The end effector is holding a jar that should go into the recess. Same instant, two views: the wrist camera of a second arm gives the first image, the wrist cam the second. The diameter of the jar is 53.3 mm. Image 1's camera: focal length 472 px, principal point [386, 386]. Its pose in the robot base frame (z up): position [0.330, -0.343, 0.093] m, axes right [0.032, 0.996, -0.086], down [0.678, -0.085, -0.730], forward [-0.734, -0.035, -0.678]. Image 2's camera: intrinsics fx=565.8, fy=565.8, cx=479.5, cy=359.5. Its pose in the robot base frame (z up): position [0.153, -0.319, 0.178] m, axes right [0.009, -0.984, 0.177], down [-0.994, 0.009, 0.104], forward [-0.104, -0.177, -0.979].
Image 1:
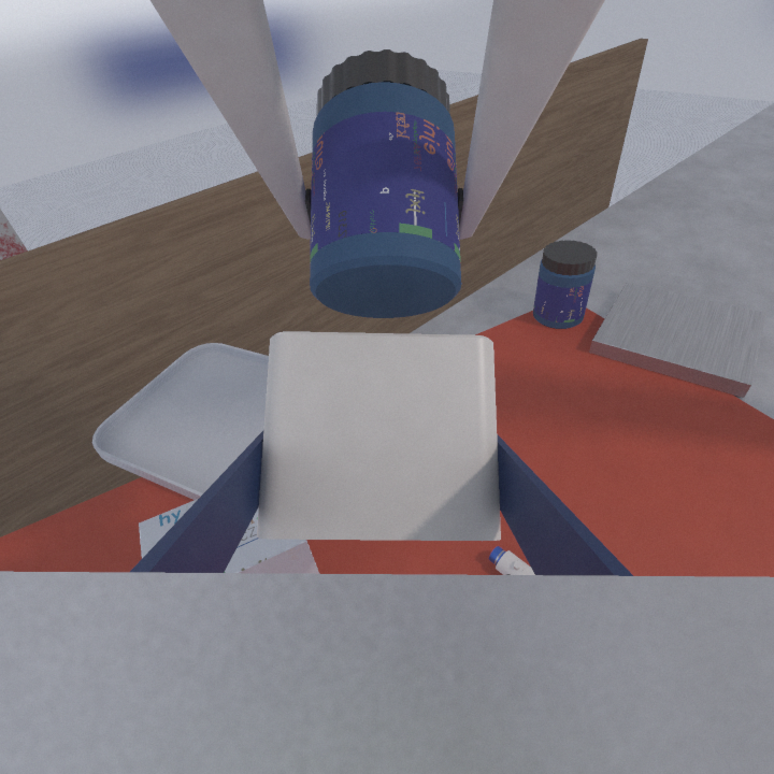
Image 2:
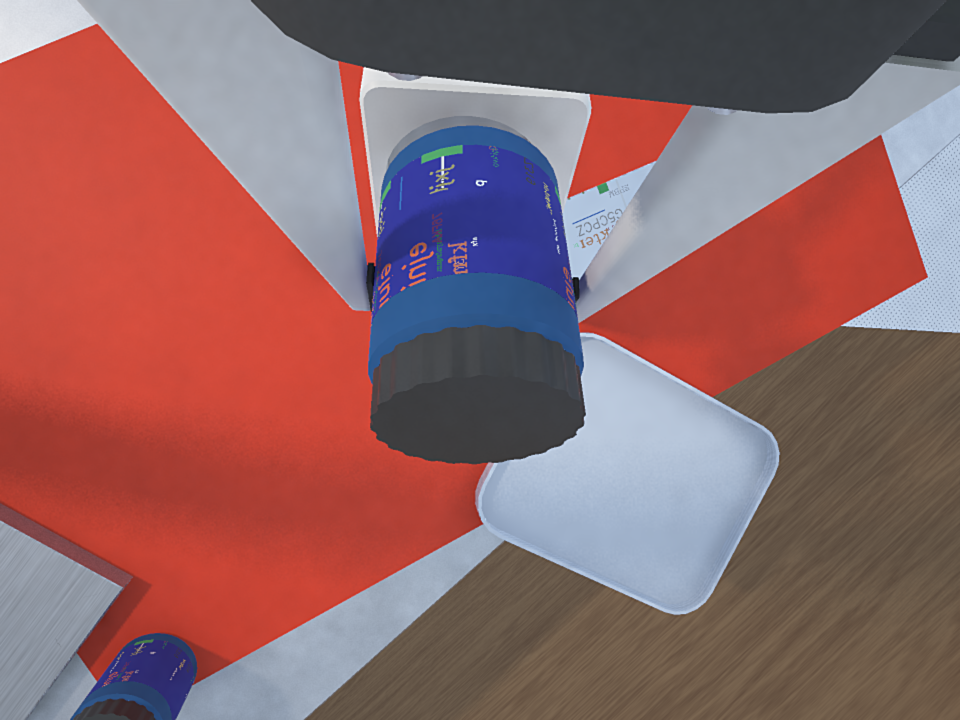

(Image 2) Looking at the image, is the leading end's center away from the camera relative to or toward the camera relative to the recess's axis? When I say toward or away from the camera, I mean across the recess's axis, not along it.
Toward
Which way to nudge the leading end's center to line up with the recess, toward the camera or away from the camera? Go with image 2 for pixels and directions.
Away
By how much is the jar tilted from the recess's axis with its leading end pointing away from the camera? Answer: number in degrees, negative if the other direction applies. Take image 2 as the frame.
1
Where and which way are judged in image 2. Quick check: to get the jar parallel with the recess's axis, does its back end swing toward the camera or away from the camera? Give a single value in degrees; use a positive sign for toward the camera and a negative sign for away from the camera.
-1
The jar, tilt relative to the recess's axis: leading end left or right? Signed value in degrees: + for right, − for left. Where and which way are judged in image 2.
-2
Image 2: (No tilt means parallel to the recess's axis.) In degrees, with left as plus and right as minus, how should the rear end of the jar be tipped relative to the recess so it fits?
+2°
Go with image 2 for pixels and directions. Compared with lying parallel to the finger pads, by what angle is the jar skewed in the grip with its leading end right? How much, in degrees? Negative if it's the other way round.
-1
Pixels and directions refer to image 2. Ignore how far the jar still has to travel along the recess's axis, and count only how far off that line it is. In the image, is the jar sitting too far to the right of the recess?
Yes
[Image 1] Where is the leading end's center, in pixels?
[385, 295]
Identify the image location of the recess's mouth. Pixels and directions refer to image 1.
[385, 364]
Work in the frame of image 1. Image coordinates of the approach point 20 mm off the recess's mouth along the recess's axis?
[386, 313]
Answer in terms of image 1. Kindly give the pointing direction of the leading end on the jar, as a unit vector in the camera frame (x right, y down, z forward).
[0.01, 0.98, -0.19]
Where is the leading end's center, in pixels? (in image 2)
[469, 196]
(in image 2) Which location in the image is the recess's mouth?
[465, 184]
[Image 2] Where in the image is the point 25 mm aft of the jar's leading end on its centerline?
[472, 259]
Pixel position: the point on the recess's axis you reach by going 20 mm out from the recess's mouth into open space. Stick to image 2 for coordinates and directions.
[465, 228]
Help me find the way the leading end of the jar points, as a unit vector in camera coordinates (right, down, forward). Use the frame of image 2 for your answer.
[-0.03, -0.86, 0.51]
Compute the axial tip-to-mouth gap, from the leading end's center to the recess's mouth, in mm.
21
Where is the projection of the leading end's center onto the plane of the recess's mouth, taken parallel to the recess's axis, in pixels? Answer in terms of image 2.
[470, 148]
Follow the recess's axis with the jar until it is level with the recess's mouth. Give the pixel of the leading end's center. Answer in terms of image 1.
[385, 352]
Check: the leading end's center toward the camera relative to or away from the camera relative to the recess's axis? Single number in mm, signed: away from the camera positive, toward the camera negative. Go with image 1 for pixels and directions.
-15
